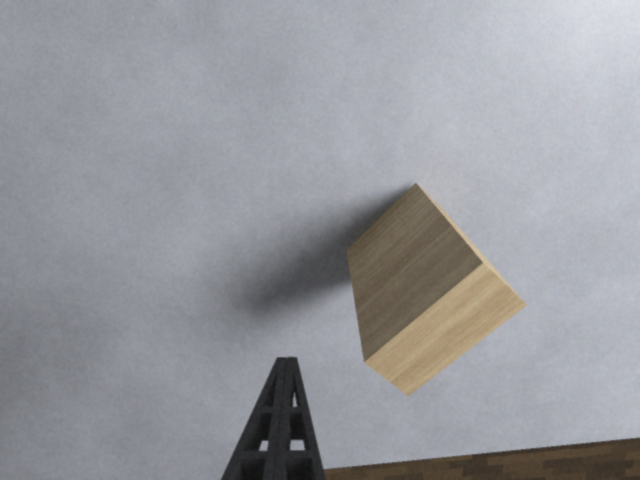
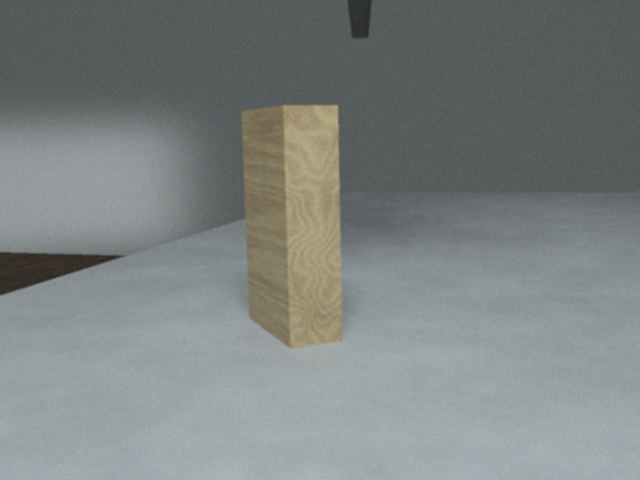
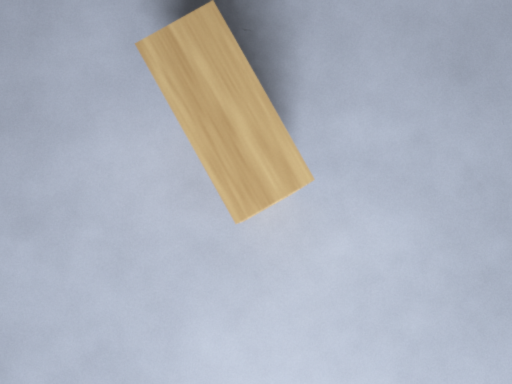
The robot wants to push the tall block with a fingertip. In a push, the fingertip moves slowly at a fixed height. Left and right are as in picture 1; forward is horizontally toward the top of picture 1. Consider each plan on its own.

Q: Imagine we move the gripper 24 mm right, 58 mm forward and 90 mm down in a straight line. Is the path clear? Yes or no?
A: Yes

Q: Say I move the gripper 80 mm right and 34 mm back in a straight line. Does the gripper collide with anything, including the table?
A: No.

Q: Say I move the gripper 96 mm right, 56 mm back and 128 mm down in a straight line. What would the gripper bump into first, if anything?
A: The tall block
